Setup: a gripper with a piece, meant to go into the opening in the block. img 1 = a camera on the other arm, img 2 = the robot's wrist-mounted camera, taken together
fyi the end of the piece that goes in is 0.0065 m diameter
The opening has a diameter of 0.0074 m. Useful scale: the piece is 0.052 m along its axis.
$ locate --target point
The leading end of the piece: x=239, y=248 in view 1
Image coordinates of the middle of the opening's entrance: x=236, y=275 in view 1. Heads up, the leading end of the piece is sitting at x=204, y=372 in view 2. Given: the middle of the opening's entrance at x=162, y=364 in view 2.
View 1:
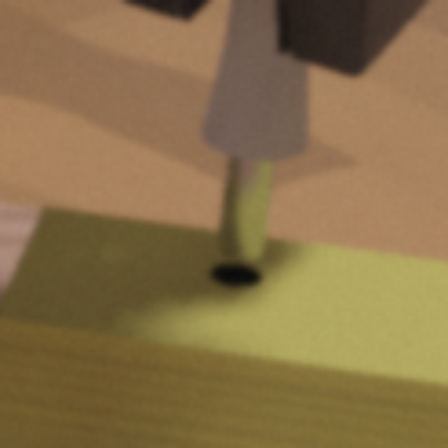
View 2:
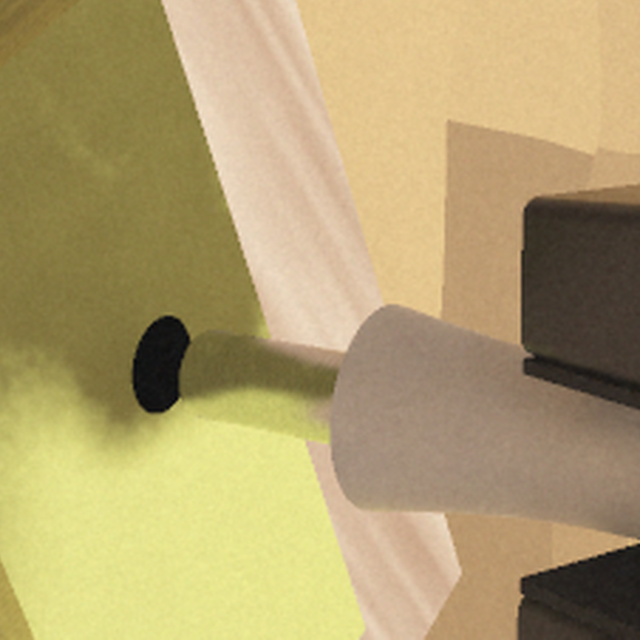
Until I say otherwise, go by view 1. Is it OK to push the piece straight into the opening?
Yes. It's lined up and straight, so slide it straight in.
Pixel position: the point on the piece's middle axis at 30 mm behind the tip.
x=269, y=25
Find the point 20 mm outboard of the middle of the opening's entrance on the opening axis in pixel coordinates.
x=254, y=135
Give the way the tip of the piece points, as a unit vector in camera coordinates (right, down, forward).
[-0.07, 0.78, 0.63]
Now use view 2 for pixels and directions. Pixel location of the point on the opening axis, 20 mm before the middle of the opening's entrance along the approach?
x=388, y=407
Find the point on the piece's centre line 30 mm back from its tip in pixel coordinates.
x=571, y=441
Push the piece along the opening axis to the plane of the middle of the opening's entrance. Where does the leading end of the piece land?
x=162, y=364
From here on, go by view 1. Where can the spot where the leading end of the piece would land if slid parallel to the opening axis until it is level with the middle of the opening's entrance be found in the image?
x=236, y=275
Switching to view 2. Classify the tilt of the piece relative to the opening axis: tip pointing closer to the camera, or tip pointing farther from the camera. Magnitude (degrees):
0°
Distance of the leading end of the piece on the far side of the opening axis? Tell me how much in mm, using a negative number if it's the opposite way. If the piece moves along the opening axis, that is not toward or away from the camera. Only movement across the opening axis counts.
0
